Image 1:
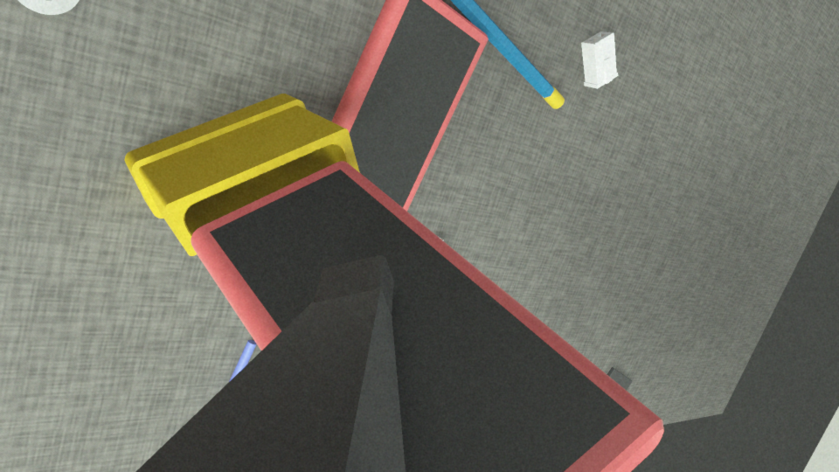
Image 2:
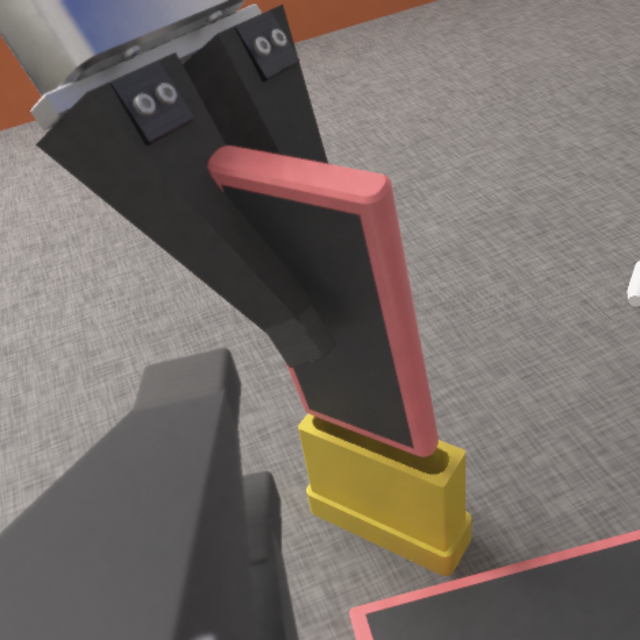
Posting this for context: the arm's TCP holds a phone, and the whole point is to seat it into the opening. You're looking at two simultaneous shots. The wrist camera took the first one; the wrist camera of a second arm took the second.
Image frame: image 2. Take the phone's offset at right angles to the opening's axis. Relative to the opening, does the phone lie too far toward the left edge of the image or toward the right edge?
It lies too far toward the left edge.

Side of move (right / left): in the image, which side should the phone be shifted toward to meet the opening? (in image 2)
Right

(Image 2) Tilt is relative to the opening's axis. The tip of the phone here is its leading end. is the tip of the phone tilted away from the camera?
yes

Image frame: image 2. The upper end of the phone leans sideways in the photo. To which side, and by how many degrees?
Left, 5°

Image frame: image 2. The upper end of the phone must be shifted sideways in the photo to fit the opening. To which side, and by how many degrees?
Right, 5°
